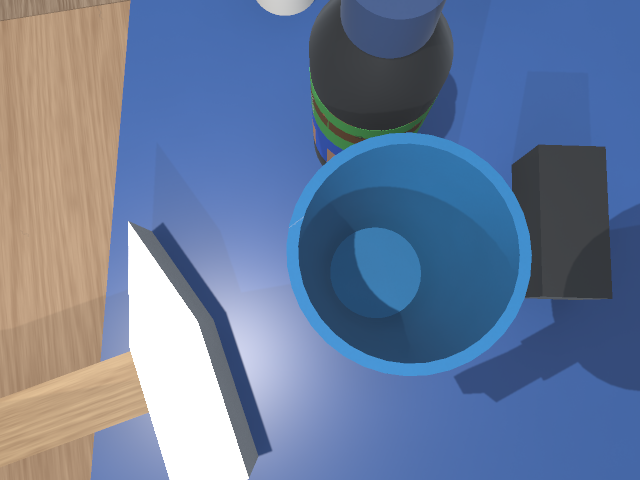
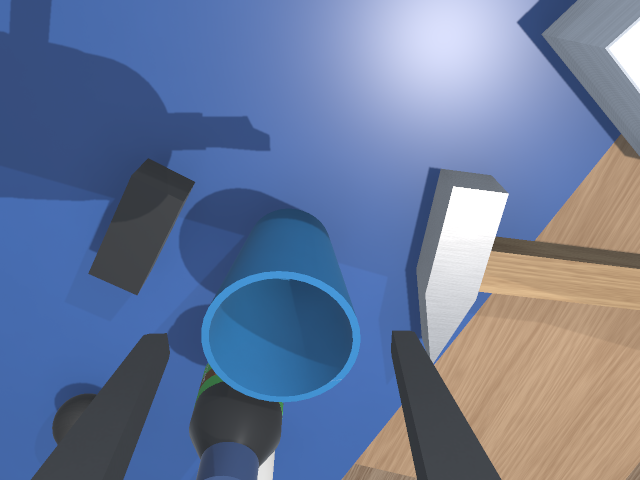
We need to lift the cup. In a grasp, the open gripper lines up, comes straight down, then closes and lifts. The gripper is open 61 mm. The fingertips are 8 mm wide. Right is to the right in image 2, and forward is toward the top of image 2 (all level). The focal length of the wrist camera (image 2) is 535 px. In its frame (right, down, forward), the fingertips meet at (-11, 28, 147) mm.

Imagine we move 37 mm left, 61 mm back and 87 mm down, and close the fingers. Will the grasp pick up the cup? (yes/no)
yes

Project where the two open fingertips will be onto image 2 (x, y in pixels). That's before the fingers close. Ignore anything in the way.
(150, 337) and (280, 336)

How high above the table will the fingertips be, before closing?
89 mm

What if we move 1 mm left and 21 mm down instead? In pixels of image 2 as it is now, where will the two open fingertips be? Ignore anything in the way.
(180, 301) and (377, 299)
